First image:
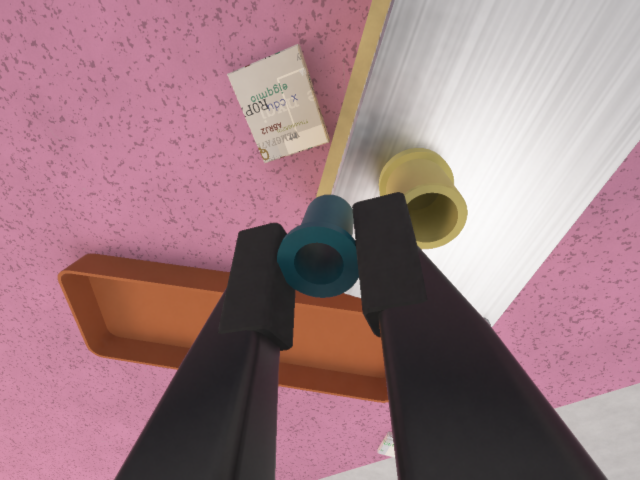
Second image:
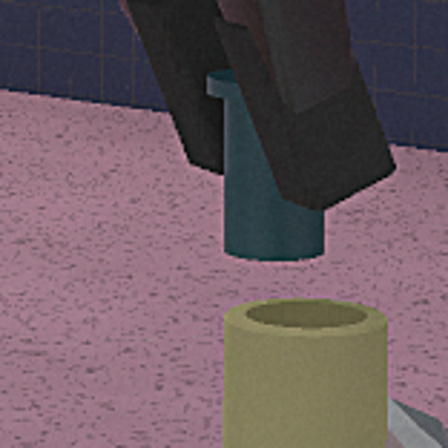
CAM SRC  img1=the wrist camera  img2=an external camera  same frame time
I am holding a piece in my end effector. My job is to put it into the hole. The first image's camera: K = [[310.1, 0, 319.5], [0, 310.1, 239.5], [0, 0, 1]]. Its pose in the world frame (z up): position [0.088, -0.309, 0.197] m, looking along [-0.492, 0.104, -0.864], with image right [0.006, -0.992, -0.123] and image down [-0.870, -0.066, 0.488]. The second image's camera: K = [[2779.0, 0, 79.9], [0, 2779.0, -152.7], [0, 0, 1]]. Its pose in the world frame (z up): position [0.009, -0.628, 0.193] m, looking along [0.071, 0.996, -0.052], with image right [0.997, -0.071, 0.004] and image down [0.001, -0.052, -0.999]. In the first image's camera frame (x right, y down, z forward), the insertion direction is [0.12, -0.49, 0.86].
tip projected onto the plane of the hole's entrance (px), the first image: (330, 213)
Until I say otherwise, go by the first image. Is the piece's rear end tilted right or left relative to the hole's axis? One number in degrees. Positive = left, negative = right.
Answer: 0
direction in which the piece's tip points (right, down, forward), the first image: [0.13, -0.49, 0.86]
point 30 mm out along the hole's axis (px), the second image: (308, 43)
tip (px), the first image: (329, 217)
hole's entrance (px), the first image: (428, 218)
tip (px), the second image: (274, 251)
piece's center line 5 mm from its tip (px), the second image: (274, 209)
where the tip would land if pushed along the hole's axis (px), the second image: (274, 269)
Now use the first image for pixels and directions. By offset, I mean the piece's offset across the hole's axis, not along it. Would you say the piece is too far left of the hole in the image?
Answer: Yes
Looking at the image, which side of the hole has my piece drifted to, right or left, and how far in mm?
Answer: Left, 23.8 mm
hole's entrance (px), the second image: (305, 314)
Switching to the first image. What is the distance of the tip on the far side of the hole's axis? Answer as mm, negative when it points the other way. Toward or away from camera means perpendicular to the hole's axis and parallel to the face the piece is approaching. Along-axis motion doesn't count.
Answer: -4.4
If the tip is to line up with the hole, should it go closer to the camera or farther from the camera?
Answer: farther
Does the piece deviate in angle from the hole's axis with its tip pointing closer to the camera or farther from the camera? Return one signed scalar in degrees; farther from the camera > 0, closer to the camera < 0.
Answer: 0
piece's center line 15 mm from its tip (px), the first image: (322, 248)
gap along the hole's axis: 2.2 mm
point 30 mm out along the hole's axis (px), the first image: (462, 298)
